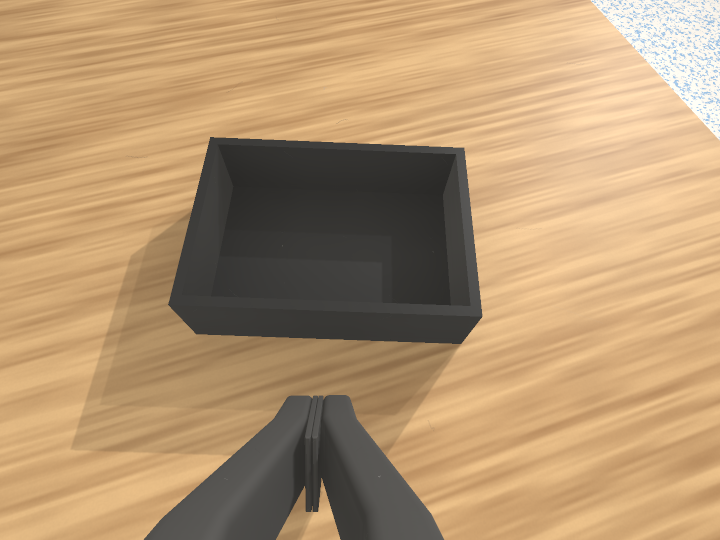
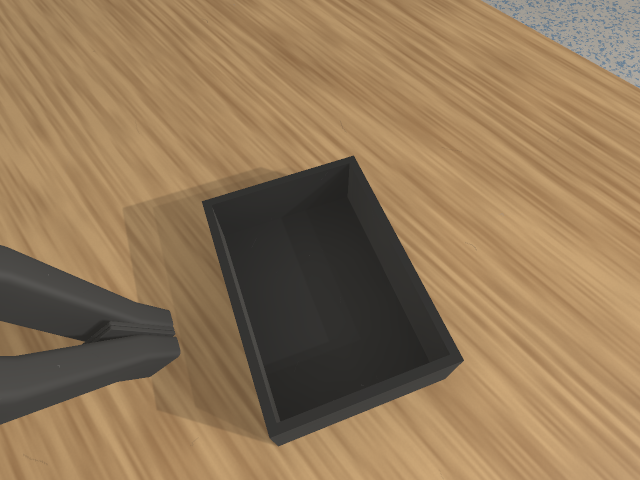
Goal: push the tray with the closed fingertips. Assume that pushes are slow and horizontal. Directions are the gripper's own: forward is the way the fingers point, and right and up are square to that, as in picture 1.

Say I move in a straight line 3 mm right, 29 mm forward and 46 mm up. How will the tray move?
It slides along with almost no turn.

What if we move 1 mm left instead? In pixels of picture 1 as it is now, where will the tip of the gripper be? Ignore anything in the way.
[316, 425]
